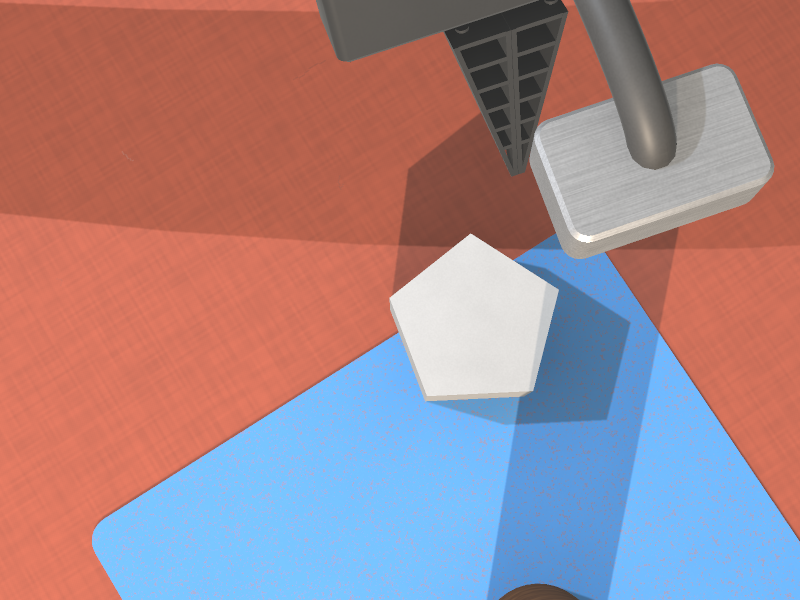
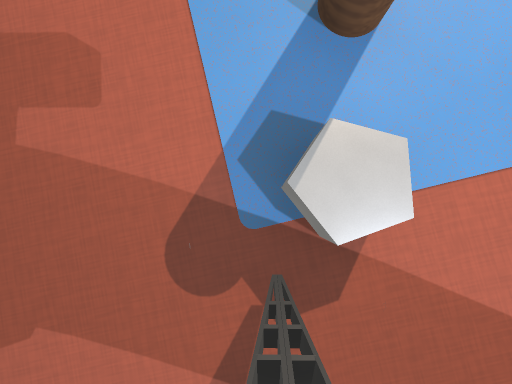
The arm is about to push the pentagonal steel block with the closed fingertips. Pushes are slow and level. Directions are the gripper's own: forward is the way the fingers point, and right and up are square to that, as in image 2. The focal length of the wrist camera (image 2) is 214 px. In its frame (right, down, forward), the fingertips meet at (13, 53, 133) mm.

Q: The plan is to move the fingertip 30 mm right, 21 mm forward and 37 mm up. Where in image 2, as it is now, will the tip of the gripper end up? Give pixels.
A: (324, 208)

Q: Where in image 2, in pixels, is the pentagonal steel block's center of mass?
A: (342, 183)

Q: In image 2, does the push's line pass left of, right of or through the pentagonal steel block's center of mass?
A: Through it

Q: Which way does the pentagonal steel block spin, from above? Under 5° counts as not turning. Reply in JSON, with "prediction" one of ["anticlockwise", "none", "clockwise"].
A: {"prediction": "none"}

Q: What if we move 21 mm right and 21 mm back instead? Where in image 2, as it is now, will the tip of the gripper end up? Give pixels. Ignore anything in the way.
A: (319, 310)

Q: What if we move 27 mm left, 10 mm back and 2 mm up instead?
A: (231, 289)

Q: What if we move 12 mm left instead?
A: (256, 277)

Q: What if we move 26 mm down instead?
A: (275, 306)
